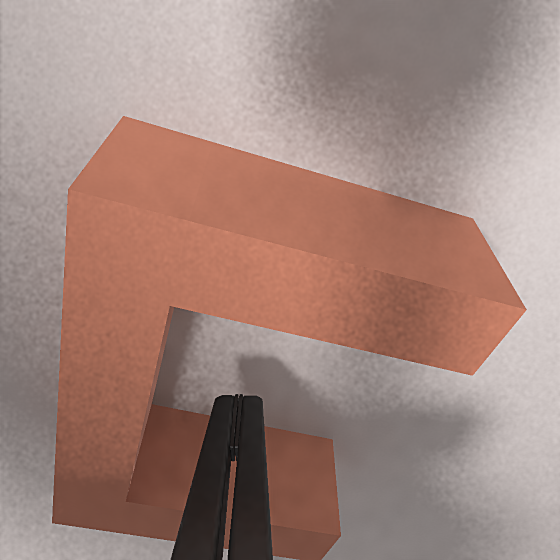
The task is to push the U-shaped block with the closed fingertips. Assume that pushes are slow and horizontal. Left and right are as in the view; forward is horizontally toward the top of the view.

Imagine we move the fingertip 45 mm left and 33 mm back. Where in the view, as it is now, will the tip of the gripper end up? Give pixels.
[83, 475]

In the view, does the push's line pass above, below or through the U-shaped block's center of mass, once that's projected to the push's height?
Below it

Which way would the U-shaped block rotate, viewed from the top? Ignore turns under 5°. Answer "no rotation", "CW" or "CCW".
CW
